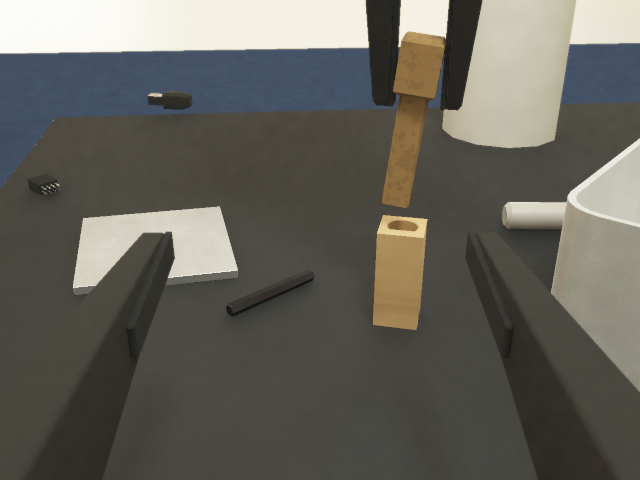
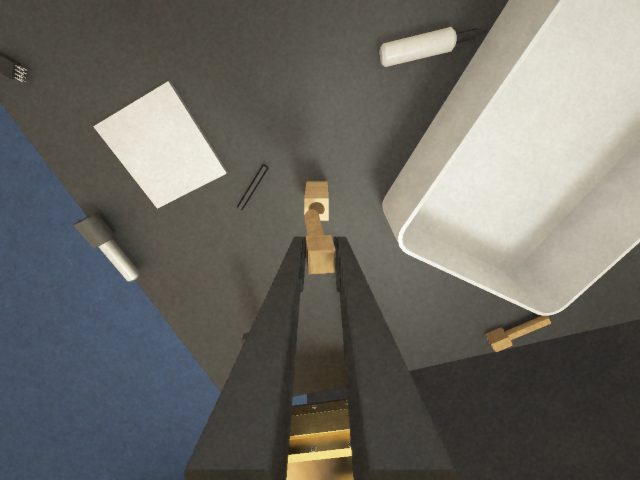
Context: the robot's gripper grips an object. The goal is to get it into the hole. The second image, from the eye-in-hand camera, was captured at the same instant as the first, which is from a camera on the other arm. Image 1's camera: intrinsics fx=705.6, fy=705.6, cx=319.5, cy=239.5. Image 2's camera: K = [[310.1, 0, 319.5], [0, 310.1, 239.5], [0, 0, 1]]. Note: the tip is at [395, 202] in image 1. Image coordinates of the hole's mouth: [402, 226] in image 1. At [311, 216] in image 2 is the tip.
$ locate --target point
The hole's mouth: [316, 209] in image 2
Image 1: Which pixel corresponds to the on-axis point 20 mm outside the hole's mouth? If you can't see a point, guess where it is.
[406, 174]
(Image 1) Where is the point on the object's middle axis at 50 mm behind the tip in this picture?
[420, 65]
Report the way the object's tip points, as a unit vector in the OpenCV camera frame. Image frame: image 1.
[-0.11, 0.88, 0.46]
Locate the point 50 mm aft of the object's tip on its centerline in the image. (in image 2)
[319, 254]
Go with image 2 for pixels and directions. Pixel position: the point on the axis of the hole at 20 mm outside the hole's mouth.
[316, 221]
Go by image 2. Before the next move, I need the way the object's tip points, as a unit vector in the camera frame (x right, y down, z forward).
[-0.11, -0.47, 0.88]
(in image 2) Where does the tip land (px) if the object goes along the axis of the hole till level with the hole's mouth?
[312, 210]
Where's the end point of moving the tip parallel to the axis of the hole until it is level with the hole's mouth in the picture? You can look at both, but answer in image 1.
[394, 226]
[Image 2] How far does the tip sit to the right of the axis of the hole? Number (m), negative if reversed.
-0.0031
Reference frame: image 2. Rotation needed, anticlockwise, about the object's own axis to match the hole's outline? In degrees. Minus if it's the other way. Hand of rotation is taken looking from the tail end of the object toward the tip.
0
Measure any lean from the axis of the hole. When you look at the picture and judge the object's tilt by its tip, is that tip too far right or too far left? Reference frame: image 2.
The tip is too far left.
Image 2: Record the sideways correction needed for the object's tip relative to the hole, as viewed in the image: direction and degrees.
Right, 6°
